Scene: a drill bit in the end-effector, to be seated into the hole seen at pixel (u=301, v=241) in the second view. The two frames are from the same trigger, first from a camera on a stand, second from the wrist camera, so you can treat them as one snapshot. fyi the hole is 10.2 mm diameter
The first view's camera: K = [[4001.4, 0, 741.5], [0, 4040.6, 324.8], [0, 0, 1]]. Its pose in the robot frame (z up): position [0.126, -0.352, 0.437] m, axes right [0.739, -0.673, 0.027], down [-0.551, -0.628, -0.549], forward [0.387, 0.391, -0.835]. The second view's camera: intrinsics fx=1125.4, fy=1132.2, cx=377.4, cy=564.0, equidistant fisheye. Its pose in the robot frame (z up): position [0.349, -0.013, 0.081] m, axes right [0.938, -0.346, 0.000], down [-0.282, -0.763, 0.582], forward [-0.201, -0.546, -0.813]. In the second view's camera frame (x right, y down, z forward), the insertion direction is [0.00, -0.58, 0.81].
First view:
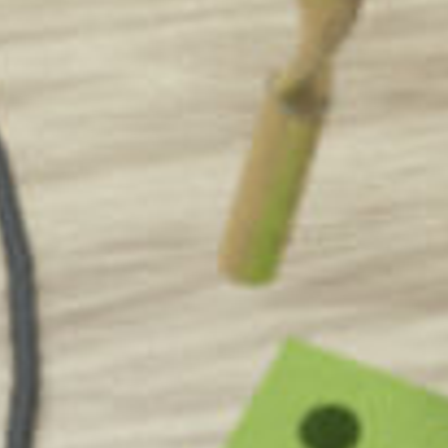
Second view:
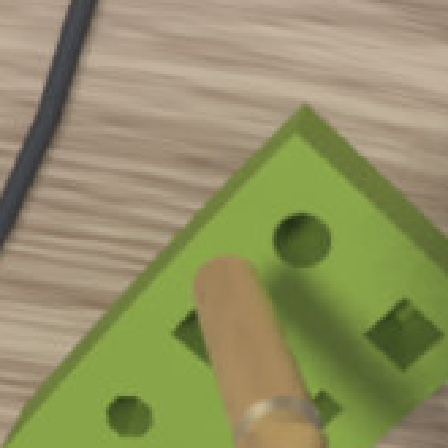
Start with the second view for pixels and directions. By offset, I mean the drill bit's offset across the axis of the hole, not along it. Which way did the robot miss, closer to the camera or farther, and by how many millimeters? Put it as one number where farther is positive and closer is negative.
-5.2 mm
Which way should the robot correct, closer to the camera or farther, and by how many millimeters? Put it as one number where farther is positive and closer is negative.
+5.2 mm
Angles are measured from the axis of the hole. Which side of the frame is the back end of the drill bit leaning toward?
Right
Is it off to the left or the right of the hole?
left
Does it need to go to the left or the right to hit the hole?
right
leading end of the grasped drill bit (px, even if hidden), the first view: (247, 265)
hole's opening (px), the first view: (330, 429)
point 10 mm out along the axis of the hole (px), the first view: (326, 396)
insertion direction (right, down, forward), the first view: [-0.03, 0.55, 0.84]
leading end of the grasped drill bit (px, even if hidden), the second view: (225, 284)
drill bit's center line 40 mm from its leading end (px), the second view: (275, 427)
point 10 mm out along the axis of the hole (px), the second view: (298, 261)
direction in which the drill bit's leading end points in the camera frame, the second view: [-0.25, -0.60, 0.76]
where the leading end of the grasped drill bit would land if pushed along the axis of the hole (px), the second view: (254, 200)
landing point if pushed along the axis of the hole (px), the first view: (266, 406)
